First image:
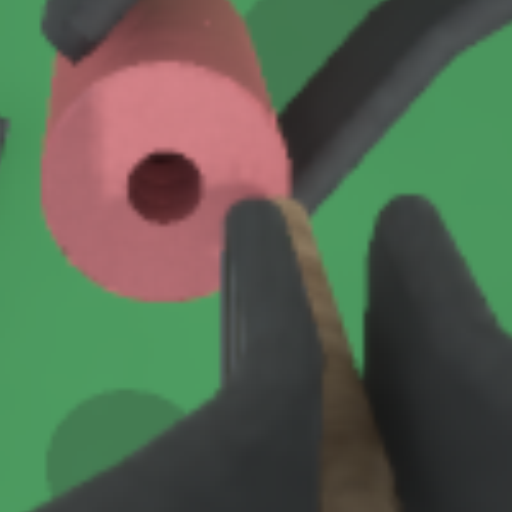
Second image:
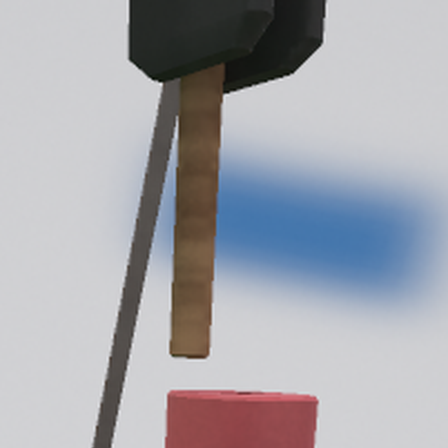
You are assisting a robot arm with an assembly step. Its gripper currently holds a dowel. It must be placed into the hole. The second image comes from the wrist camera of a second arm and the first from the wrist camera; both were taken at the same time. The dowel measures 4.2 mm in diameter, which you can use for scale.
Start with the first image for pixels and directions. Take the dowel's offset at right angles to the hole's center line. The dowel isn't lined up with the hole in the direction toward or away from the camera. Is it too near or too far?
Too far
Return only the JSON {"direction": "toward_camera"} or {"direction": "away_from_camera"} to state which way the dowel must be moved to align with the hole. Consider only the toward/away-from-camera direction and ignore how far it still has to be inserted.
{"direction": "toward_camera"}
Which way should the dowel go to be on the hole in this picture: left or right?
left
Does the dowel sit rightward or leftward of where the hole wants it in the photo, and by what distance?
Rightward, 6.6 mm
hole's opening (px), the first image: (165, 187)
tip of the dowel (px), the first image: (275, 225)
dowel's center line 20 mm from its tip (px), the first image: (308, 343)
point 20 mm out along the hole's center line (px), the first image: (174, 296)
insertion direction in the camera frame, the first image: [0.01, -0.41, 0.91]
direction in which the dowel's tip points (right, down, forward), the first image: [0.00, -0.41, 0.91]
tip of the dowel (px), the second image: (189, 358)
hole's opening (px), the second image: (242, 393)
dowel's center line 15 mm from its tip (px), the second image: (196, 203)
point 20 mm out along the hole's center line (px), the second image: (254, 196)
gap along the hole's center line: 3.5 mm
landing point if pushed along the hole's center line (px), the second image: (187, 392)
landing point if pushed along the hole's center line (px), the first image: (271, 208)
